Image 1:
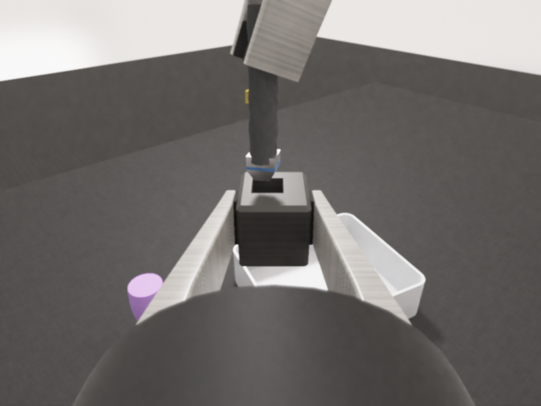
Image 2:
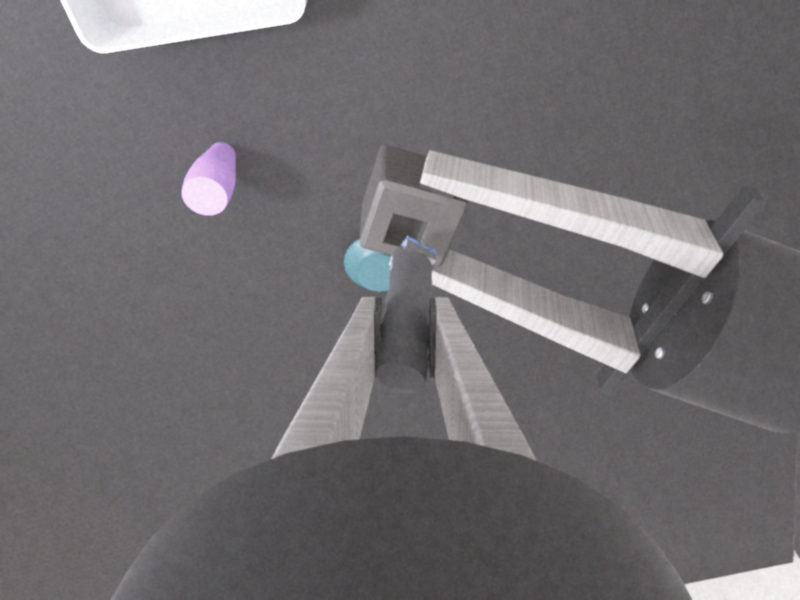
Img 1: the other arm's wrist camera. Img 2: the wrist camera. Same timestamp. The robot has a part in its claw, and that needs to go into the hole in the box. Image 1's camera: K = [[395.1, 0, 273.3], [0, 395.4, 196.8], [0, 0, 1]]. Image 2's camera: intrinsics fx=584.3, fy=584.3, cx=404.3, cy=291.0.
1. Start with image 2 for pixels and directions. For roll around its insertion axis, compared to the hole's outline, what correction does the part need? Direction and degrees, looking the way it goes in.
Counterclockwise 12°

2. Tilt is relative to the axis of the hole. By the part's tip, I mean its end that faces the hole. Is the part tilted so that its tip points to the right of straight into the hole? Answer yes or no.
yes

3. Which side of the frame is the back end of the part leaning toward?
Left

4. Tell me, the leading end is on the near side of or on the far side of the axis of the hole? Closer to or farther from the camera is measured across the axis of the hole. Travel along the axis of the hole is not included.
far side

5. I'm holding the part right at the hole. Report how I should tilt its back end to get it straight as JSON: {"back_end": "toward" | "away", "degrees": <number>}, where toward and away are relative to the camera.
{"back_end": "away", "degrees": 2}

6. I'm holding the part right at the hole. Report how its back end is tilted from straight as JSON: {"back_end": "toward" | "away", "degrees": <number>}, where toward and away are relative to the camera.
{"back_end": "toward", "degrees": 2}

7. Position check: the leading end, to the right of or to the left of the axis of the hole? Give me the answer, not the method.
right

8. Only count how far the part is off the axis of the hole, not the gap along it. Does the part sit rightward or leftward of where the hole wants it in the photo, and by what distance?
Rightward, 3.5 mm

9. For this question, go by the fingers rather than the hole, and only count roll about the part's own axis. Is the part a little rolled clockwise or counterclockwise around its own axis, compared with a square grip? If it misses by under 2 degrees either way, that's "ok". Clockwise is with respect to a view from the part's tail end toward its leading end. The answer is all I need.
clockwise
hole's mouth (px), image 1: (267, 185)
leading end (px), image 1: (263, 177)
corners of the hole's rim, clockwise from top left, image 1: (252, 178), (282, 178), (283, 192), (251, 192)
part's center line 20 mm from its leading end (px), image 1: (263, 137)
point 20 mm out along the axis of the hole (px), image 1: (267, 147)
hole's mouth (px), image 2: (405, 233)
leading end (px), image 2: (414, 247)
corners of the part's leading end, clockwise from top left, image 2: (411, 237), (426, 245), (417, 257), (402, 250)
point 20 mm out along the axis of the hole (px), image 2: (406, 262)
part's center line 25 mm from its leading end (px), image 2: (410, 284)
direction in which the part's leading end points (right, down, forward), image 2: [0.07, -0.61, 0.79]
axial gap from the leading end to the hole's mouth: 6.3 mm
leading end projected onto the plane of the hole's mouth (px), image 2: (414, 238)
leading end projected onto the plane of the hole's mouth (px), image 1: (263, 189)

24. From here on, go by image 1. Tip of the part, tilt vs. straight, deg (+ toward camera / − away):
5°

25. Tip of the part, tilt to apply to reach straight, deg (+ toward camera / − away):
-5°
